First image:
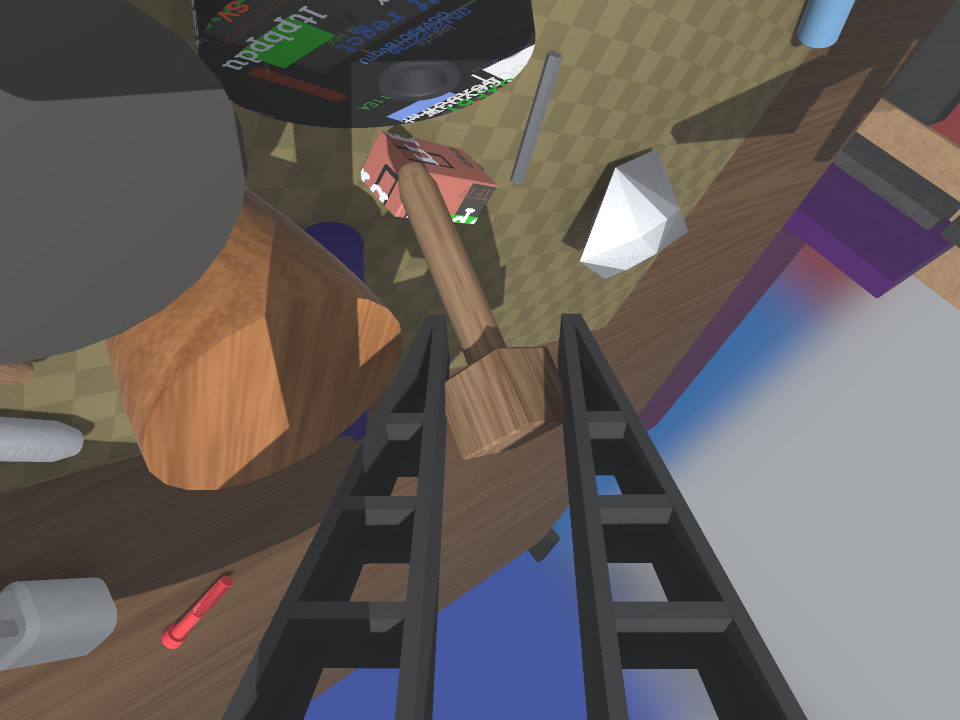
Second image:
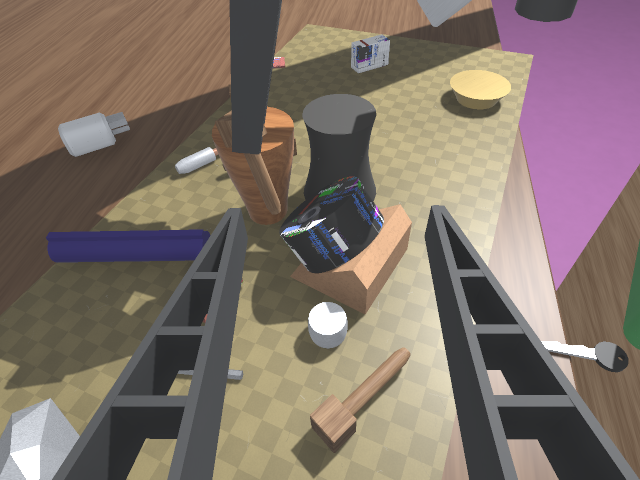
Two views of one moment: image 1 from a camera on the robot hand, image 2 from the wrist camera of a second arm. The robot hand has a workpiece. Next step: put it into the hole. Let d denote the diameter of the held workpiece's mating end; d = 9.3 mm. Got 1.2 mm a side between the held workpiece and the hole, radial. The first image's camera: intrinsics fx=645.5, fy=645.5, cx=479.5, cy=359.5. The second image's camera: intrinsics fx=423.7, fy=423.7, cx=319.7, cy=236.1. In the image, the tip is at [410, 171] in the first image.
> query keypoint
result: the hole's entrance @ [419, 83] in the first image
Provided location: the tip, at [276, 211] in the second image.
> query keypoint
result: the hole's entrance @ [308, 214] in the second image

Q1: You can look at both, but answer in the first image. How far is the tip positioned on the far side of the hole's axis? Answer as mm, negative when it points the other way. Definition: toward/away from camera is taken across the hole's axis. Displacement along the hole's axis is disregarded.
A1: 16.4
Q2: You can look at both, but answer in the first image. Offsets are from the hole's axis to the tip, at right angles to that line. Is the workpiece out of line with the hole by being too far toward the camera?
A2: No
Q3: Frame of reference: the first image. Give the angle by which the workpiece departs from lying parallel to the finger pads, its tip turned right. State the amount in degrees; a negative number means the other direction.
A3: -21
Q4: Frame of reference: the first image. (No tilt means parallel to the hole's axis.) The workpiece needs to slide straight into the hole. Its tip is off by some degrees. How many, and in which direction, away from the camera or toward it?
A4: 16 degrees, away from the camera.
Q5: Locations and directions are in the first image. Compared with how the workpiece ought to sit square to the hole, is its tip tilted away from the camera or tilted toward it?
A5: Away from the camera
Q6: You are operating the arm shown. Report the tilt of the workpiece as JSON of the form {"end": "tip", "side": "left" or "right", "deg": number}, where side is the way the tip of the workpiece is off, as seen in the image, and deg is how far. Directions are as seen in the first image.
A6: {"end": "tip", "side": "left", "deg": 13}
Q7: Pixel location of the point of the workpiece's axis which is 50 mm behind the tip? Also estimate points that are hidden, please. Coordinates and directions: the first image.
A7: [489, 360]
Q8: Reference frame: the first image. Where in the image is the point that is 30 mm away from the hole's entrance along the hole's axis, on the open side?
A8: [438, 224]
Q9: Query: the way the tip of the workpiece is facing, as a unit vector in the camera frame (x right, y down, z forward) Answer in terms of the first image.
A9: [-0.37, -0.89, 0.26]
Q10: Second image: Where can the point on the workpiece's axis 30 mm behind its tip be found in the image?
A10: [259, 172]
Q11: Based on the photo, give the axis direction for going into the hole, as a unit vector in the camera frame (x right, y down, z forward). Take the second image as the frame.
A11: [0.57, 0.75, 0.33]
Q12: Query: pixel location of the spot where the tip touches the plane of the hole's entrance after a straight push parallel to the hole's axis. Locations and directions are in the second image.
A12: [287, 226]
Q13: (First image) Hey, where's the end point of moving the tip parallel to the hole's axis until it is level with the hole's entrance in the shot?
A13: [403, 116]
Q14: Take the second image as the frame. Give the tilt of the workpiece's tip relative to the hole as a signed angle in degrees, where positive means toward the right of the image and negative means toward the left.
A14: -14°
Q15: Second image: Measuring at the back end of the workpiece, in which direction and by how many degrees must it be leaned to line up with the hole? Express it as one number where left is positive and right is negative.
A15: +14°
